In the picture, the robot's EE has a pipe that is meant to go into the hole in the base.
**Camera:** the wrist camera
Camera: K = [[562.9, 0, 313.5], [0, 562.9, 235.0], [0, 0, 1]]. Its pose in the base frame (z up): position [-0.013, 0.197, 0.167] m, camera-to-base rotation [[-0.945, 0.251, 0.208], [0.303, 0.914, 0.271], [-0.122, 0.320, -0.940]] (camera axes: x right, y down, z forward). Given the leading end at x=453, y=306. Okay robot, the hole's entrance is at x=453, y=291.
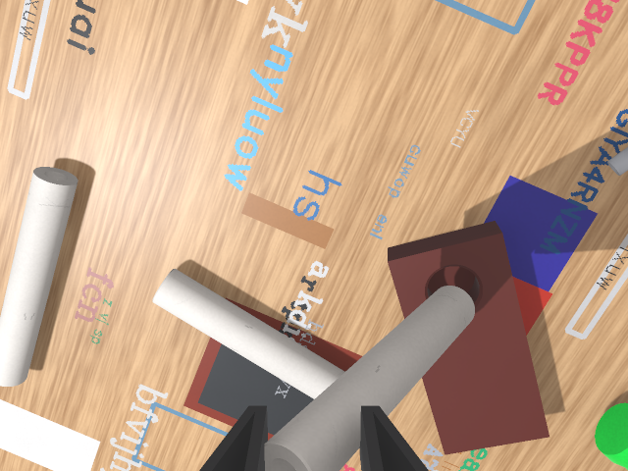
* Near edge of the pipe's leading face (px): x=448, y=285
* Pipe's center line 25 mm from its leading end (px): x=416, y=343
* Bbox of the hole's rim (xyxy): [427, 267, 479, 313]
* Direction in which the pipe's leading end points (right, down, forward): [0.57, -0.28, 0.78]
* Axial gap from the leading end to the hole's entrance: 0.48 cm
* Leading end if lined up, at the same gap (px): x=455, y=298
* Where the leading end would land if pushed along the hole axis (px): x=451, y=299
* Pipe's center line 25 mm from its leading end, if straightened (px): x=464, y=351
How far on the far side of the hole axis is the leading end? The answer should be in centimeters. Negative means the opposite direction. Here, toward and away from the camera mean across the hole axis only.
+0.25
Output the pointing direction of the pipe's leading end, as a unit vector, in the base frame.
[-0.44, 0.13, -0.89]
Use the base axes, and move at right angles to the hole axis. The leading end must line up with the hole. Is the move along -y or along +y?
-y
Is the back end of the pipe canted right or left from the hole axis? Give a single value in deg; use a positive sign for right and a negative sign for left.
-26
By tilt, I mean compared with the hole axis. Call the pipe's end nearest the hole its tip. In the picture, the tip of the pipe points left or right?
right
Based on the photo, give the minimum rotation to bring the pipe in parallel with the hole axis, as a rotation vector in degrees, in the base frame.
[-8, -26, 0]
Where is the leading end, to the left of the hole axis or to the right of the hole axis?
Left
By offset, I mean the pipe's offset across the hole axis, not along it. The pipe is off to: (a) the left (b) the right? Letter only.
a
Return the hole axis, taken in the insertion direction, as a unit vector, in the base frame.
[0.00, 0.00, -1.00]
